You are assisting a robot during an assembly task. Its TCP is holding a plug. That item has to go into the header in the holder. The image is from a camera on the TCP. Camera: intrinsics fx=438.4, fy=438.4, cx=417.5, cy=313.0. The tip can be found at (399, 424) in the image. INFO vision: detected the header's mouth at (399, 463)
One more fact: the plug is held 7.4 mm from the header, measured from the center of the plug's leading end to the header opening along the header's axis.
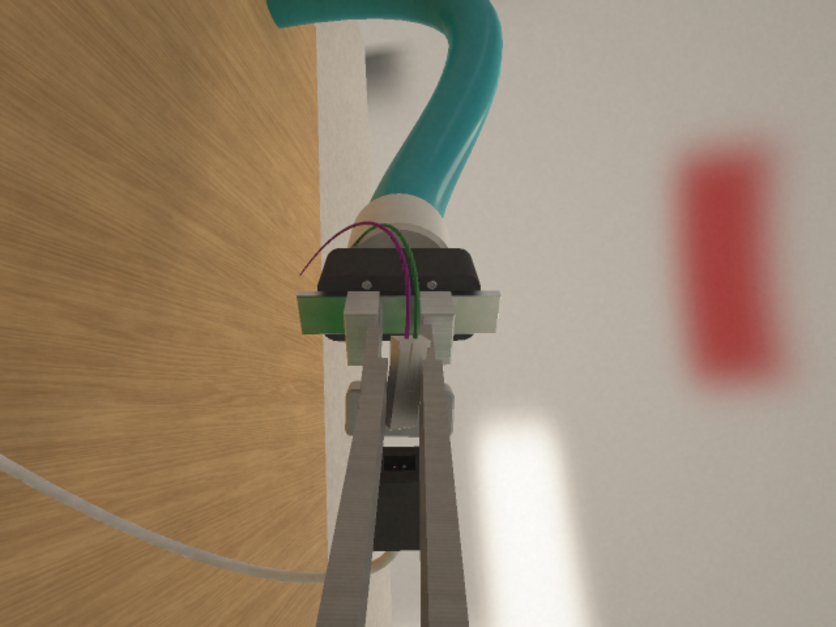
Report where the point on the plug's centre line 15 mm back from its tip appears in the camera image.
(405, 380)

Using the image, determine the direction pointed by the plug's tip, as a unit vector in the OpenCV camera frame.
[-0.13, 0.97, 0.22]

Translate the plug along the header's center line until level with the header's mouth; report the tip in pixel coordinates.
(399, 443)

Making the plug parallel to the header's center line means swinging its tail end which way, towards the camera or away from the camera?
towards

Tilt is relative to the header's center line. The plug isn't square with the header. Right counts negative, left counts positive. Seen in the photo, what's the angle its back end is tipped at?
-7°

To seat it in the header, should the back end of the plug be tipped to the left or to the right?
left

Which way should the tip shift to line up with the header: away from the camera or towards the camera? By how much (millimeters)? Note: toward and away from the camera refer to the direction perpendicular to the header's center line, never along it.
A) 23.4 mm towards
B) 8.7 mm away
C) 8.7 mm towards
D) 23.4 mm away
C

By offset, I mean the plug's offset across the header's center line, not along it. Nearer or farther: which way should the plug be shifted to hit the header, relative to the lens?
Nearer

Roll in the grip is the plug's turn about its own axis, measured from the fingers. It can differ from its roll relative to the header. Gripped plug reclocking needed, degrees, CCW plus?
-28°

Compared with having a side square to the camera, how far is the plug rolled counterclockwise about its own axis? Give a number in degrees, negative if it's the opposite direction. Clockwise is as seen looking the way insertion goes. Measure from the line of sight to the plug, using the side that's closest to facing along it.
30

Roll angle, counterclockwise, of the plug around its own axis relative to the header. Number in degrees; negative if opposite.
26

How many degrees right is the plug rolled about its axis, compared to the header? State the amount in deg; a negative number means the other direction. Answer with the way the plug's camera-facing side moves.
26
